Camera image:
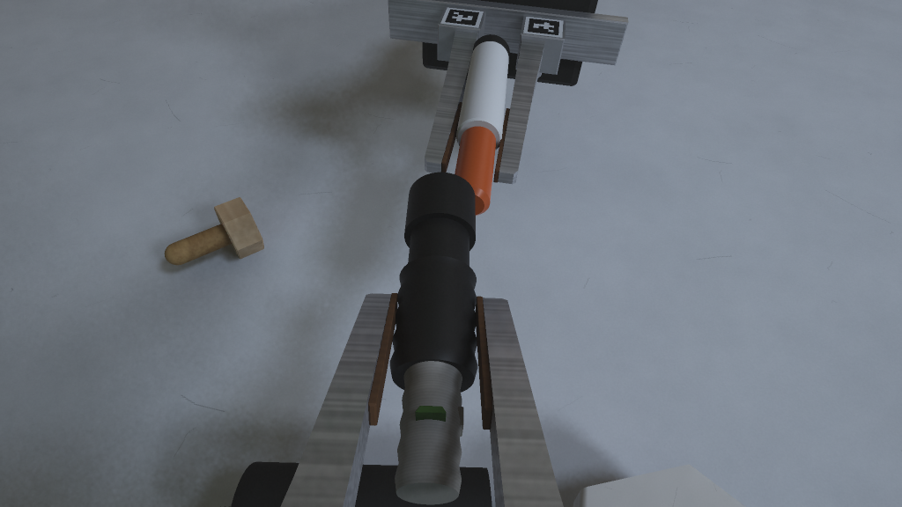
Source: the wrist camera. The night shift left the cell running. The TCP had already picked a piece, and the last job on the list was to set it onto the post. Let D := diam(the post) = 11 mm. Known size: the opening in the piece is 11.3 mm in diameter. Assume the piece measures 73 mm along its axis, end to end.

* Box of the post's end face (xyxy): [454, 193, 484, 215]
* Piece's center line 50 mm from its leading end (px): (433, 370)
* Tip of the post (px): (469, 205)
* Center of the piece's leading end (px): (442, 196)
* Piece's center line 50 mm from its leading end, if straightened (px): (408, 366)
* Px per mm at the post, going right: 3.7
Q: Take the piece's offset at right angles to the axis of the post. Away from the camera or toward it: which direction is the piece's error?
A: Toward the camera.
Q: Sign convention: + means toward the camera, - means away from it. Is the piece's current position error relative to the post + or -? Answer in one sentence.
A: The error is +.
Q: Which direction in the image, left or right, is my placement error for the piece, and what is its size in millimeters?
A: Left, 7.6 mm
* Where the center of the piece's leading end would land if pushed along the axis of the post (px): (442, 192)
